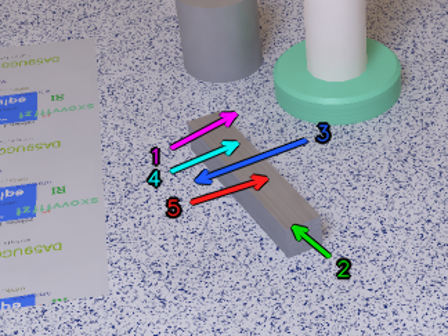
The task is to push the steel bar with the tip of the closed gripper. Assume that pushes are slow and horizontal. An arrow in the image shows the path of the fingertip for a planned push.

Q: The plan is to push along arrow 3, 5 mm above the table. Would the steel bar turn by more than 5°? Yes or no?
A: Yes

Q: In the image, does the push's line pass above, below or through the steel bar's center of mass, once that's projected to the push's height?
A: Above it

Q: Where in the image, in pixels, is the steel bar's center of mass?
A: (252, 180)

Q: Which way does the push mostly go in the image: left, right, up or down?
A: left

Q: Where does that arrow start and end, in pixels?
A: From (304, 140) to (197, 180)
